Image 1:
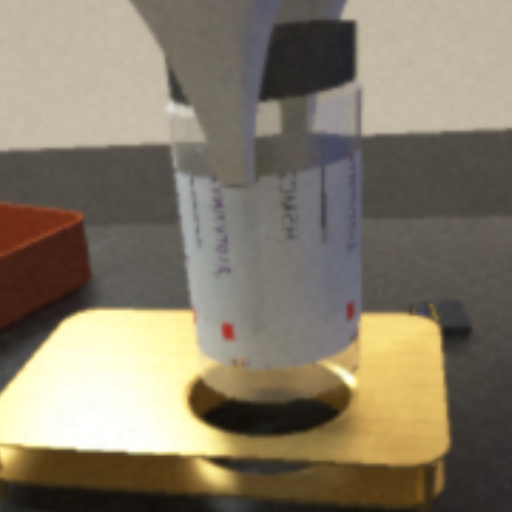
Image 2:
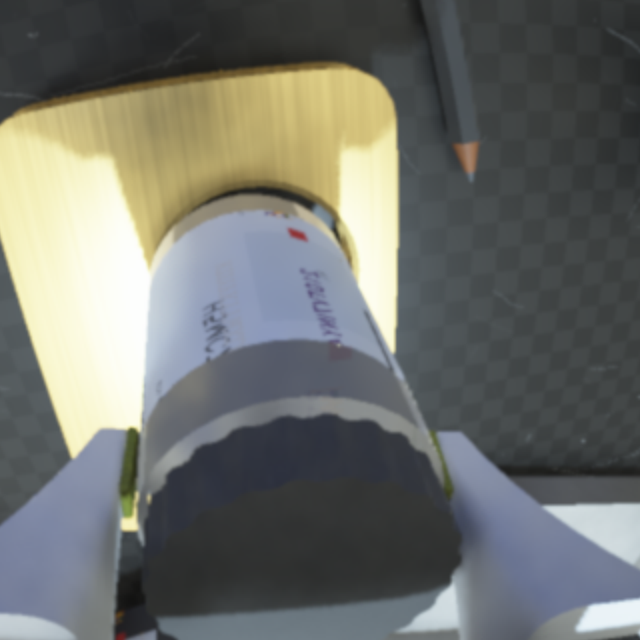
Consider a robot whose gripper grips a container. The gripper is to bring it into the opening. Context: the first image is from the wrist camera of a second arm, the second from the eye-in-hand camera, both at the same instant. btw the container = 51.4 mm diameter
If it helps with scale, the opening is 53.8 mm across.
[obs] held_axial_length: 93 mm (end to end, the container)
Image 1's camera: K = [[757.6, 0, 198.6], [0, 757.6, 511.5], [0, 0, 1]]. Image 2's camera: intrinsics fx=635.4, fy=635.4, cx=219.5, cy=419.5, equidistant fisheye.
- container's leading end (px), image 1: (279, 367)
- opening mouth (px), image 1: (269, 392)
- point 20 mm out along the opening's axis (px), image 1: (267, 335)
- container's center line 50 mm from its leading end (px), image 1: (269, 208)
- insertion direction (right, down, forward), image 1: [0.07, 0.80, 0.60]
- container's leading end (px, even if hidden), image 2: (248, 284)
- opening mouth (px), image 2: (257, 281)
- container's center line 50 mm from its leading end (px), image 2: (272, 407)
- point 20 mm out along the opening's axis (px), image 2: (265, 316)
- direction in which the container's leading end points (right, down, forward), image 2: [-0.06, -0.65, 0.75]
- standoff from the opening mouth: 7 mm
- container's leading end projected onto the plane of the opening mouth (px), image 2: (245, 272)
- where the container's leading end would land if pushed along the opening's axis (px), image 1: (279, 388)
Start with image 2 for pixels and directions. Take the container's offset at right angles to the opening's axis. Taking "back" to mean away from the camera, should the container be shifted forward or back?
back
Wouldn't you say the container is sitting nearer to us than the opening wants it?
Yes
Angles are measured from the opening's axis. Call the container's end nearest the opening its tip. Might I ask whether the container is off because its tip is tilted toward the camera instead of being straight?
Yes
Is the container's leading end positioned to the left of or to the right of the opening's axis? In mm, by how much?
left, 3 mm
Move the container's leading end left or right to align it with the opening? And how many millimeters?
right, 3 mm
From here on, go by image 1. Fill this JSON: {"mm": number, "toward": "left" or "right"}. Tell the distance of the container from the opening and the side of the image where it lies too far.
{"mm": 3, "toward": "right"}
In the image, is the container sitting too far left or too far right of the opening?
Right
